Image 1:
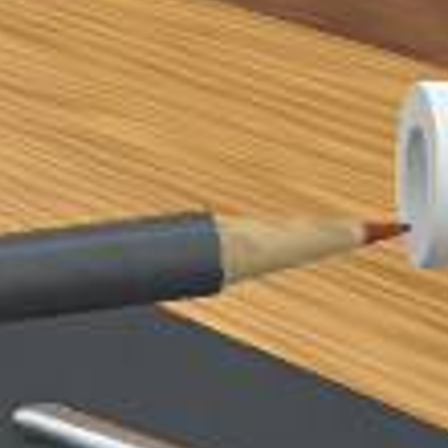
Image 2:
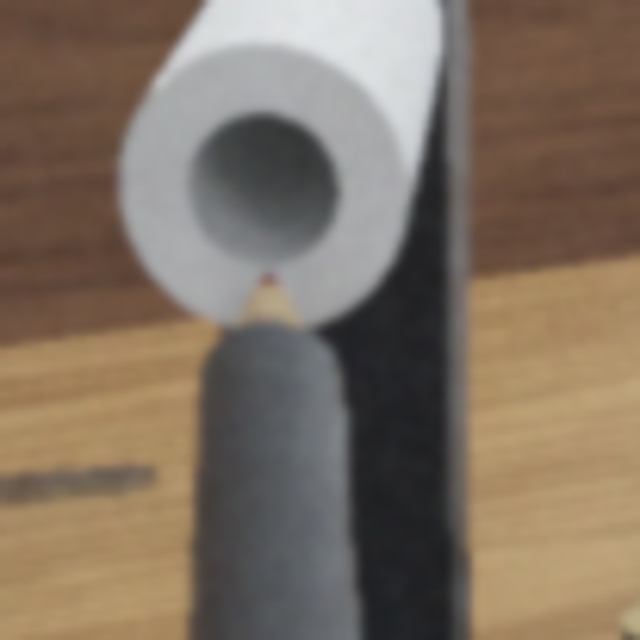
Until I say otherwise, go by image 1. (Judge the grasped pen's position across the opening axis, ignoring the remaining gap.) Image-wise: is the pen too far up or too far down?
Too far down
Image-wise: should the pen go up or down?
Up
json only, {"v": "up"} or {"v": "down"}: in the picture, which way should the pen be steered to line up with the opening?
{"v": "up"}
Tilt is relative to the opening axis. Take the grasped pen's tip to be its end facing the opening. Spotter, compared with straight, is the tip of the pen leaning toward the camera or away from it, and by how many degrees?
Away from the camera, 3°
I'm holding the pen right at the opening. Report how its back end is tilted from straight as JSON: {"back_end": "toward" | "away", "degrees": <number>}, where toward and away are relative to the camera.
{"back_end": "toward", "degrees": 3}
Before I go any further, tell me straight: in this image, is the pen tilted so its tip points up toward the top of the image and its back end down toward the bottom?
Yes
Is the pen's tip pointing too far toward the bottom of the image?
No
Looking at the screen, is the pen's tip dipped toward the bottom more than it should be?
No
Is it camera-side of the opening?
No.
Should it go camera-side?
Yes.
